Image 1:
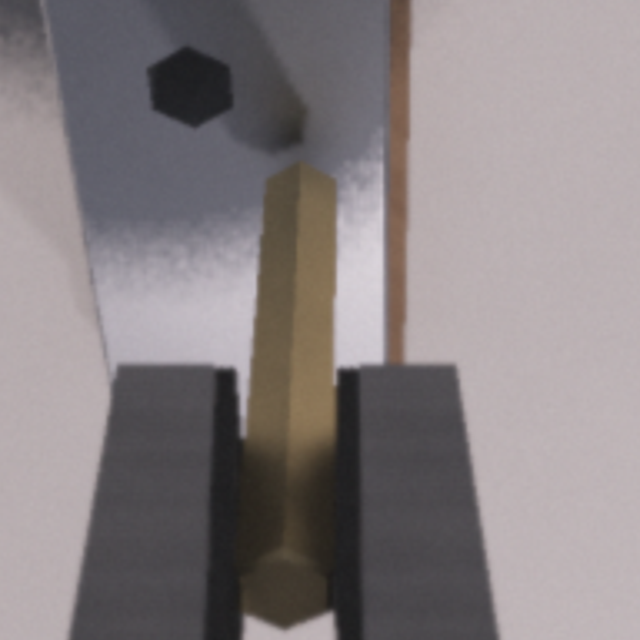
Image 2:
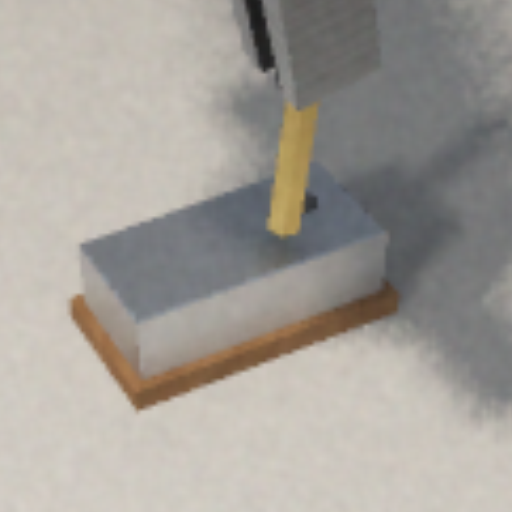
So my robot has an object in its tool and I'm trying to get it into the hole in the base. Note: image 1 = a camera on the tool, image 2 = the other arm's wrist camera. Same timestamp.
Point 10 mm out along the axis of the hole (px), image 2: (301, 163)
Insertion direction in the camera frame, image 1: [0.00, -0.74, 0.68]
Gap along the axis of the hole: 3 mm
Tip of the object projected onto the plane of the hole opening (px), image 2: (283, 240)
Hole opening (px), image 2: (300, 203)
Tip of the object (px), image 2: (283, 228)
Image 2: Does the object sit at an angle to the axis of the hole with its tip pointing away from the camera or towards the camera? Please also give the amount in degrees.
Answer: 5° towards
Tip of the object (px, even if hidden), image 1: (301, 195)
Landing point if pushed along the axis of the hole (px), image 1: (301, 174)
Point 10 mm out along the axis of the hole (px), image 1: (183, 156)
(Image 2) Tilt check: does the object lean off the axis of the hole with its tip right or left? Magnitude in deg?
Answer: 7° left
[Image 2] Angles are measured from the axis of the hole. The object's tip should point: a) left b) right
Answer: b
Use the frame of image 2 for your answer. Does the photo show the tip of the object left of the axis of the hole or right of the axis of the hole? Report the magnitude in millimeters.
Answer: 3 mm left
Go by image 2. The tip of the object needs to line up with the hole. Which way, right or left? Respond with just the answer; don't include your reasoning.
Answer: Right
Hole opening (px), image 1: (190, 88)
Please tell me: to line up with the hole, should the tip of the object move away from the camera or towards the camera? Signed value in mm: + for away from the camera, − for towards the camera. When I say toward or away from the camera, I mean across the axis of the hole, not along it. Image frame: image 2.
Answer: 13
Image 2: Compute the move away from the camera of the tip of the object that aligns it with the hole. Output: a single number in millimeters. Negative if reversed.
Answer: 13
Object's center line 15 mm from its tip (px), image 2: (292, 163)
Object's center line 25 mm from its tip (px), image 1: (294, 353)
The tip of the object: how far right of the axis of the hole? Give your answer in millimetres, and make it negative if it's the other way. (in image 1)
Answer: 10
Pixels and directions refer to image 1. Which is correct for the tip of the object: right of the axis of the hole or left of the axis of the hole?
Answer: Right
